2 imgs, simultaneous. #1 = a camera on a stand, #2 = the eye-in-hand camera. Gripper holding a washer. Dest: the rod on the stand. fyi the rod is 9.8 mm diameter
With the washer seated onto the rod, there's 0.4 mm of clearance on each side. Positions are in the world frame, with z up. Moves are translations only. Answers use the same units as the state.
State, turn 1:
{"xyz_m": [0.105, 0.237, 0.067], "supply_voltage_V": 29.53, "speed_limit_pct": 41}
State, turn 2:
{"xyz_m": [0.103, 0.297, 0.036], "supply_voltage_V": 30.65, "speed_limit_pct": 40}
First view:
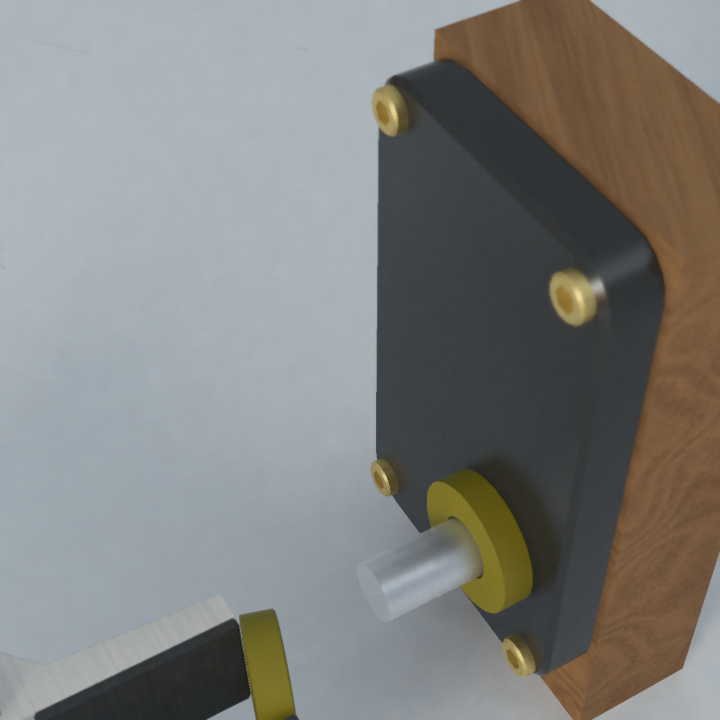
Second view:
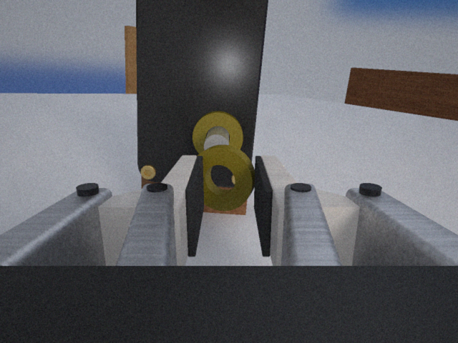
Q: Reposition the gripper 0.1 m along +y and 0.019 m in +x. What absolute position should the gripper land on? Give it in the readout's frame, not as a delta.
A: [0.122, 0.397, 0.036]
